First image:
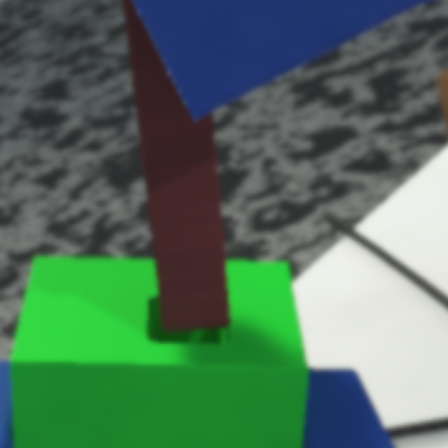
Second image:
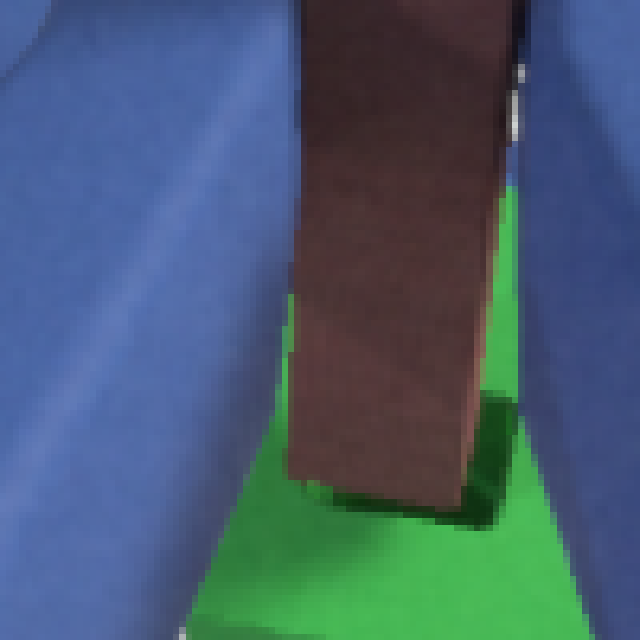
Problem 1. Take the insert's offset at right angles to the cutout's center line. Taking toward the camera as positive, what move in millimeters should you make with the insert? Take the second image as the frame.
-0.7 mm
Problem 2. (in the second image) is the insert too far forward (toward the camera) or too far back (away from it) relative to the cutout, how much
too far forward, 0.7 mm
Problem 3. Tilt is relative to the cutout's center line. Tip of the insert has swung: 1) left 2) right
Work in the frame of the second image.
1
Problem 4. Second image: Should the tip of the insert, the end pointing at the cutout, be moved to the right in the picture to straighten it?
Yes
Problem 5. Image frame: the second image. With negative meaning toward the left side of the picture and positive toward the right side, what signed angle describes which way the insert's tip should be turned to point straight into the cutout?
+2°
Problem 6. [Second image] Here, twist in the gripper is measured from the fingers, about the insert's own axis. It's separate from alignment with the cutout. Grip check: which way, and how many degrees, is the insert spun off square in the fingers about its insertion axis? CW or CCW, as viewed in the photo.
CW 9°
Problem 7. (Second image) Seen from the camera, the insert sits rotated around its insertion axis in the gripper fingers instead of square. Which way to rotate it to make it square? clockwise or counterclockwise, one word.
counterclockwise
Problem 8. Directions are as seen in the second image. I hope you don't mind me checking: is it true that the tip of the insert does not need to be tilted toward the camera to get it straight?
Yes
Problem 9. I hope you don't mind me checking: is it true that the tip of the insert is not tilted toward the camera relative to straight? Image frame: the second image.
No
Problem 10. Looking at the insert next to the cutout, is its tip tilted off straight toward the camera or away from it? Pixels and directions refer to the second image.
Its tip is tilted off toward the camera.
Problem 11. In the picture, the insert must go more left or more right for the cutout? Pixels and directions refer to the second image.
More right
